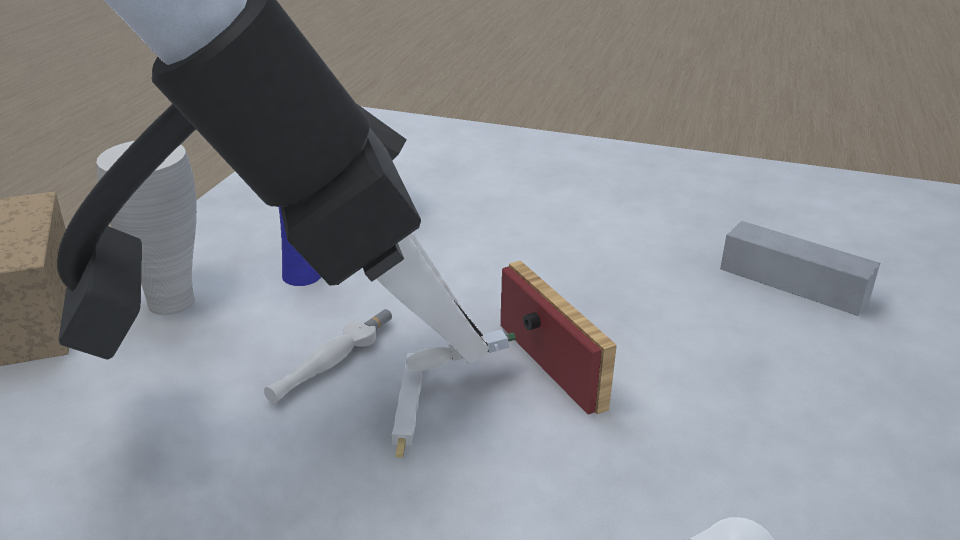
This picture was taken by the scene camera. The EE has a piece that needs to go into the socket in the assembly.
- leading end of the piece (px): [514, 335]
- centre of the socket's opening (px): [526, 322]
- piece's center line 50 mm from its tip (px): [426, 359]
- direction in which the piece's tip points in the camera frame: [0.96, -0.24, 0.17]
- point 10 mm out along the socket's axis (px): [511, 327]
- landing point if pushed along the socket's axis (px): [525, 332]
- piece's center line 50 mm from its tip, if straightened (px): [432, 361]

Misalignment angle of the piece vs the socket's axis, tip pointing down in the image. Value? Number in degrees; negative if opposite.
2.5

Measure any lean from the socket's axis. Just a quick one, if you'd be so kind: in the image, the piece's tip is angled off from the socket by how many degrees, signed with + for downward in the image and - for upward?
+2.5°

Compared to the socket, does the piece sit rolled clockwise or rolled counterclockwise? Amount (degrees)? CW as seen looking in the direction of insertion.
Hard to tell from this view: probably between 16.0° clockwise and 45.0° counterclockwise. A closer look or another angle would help.

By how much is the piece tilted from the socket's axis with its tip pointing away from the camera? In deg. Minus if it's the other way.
-14.2

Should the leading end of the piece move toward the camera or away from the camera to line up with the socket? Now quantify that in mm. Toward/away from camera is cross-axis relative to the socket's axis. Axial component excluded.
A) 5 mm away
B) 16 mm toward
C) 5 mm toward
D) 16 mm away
C

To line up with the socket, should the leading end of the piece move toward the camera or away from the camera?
toward
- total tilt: 14.4°
